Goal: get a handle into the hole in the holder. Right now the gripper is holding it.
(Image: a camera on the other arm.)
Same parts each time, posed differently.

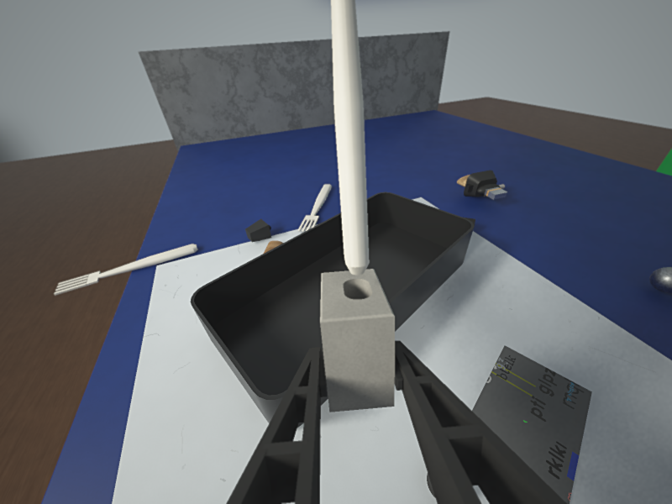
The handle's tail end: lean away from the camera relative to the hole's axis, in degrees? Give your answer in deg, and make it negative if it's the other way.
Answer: -0.1
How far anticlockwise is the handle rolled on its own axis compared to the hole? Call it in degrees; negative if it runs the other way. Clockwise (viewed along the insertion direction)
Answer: 0.0
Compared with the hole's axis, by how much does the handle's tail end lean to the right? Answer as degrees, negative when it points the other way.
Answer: -0.2
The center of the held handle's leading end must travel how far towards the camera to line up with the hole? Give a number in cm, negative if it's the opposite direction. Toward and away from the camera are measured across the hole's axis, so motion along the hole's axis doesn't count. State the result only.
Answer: 0.07

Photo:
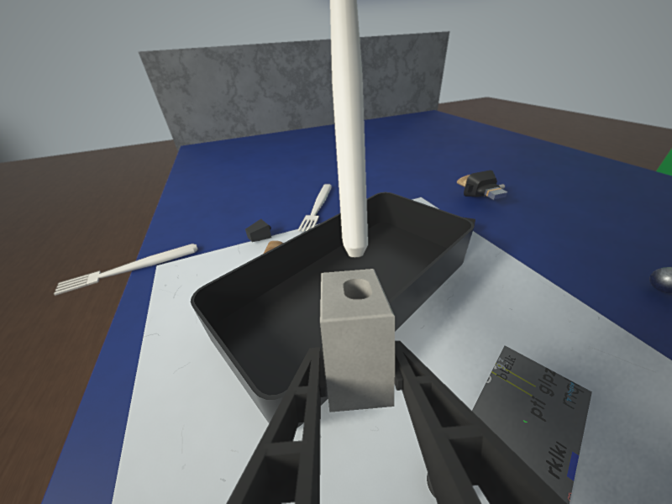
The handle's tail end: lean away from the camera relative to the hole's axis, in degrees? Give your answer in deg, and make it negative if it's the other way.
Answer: 0.0
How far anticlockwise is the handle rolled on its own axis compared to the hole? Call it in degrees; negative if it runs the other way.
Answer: 0.0
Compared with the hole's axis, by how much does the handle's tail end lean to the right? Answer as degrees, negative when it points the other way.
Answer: 0.0
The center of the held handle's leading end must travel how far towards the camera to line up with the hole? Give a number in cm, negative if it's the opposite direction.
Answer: 0.00

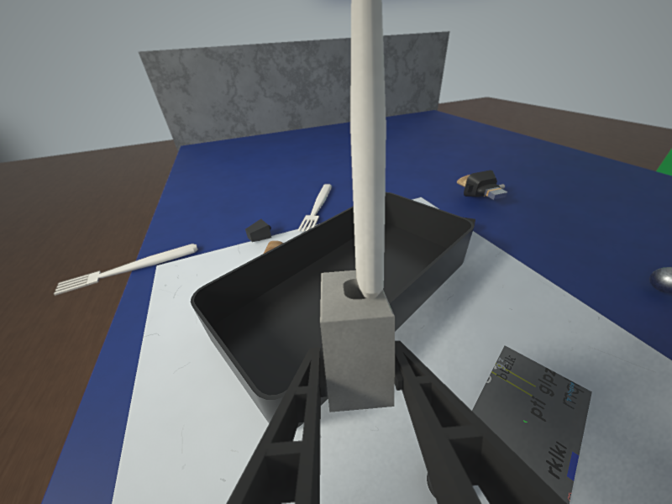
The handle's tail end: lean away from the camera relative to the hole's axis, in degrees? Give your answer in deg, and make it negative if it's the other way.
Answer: -6.6
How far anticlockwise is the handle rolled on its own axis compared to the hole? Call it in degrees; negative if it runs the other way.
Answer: 2.5
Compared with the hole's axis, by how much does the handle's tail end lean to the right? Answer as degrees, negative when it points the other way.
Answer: 0.8
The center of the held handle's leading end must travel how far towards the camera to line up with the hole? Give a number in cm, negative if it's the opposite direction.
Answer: -0.36

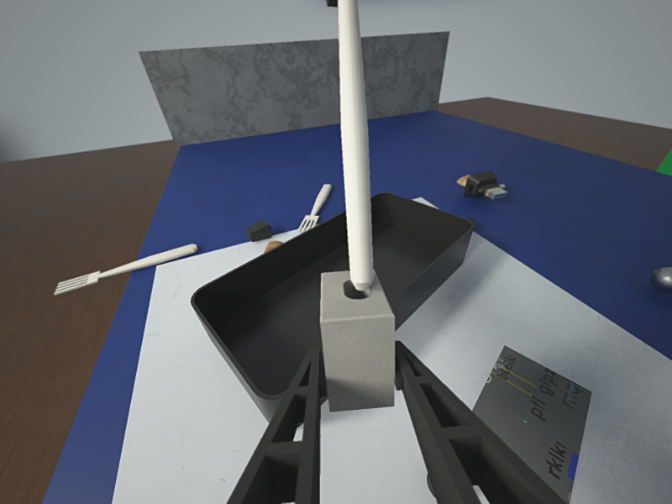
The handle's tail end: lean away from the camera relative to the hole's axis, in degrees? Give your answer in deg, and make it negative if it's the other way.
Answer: 3.0
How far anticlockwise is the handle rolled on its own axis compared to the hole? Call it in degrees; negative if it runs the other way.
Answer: -5.4
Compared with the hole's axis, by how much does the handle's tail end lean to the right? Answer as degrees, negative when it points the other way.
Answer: -0.4
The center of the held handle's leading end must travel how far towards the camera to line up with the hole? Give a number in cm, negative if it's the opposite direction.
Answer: 0.13

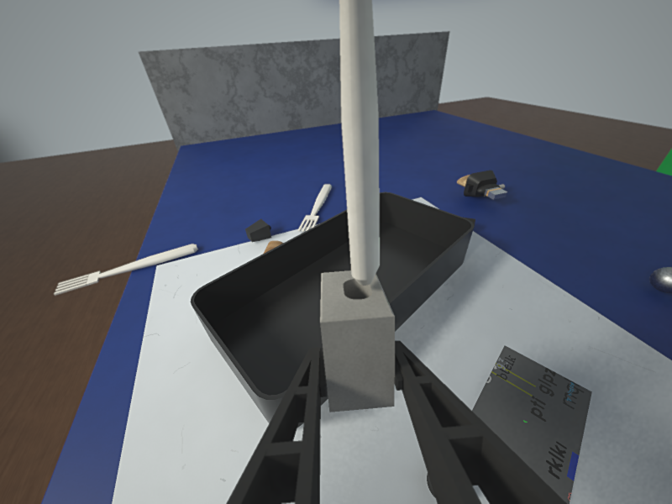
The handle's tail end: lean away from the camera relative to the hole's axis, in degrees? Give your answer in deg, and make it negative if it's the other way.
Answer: -8.1
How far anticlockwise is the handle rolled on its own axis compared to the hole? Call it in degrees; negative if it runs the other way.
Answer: -25.1
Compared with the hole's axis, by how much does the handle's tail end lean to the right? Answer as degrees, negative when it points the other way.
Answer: -0.1
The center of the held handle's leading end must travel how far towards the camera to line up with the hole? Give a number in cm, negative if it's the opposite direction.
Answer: 0.04

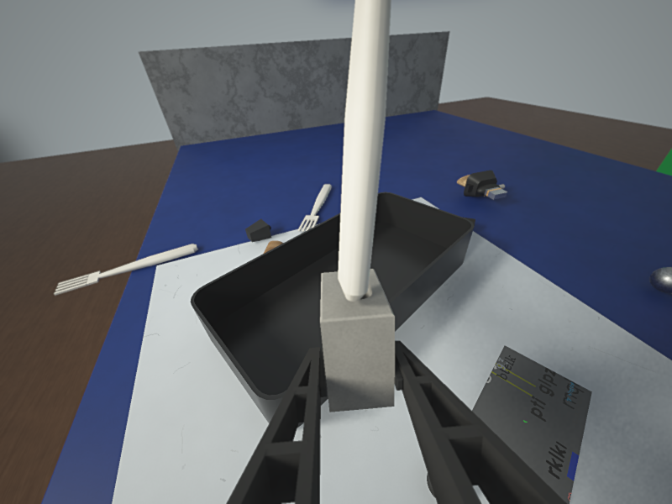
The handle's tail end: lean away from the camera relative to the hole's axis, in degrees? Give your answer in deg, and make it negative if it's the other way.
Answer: -5.3
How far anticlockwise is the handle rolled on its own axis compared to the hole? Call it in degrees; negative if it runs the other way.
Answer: 9.3
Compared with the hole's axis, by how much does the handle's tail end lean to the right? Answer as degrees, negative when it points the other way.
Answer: 6.2
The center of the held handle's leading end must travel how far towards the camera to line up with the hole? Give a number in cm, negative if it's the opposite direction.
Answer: -0.90

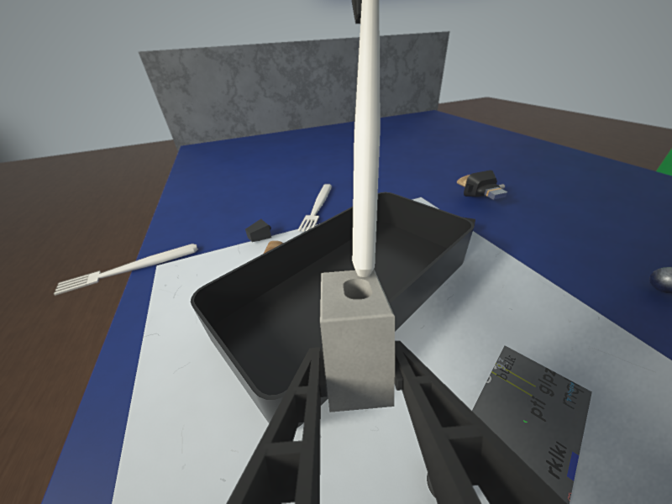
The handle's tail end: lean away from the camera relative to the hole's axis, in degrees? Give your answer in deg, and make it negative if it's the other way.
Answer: 3.5
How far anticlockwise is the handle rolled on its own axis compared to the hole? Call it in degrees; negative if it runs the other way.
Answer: 0.0
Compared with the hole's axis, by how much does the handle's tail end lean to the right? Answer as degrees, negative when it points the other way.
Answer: 3.6
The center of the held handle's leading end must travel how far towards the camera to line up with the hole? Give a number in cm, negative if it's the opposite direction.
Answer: 1.18

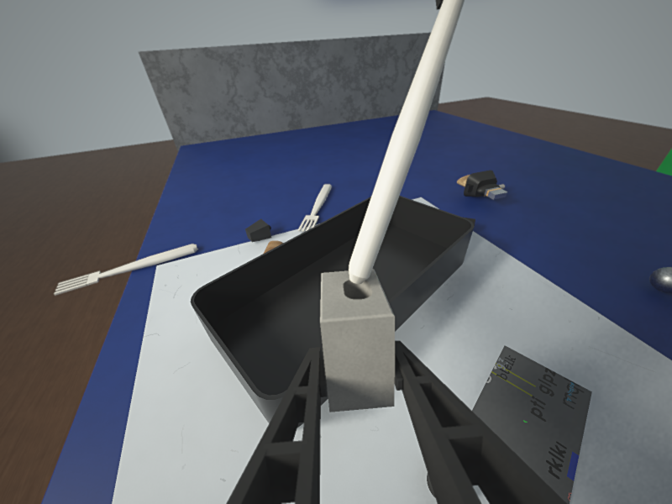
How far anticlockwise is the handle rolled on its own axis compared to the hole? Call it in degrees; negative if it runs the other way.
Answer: -7.1
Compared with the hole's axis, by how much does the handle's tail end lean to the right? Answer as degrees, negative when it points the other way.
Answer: 20.3
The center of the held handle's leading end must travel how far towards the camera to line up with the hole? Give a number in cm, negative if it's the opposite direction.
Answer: 0.58
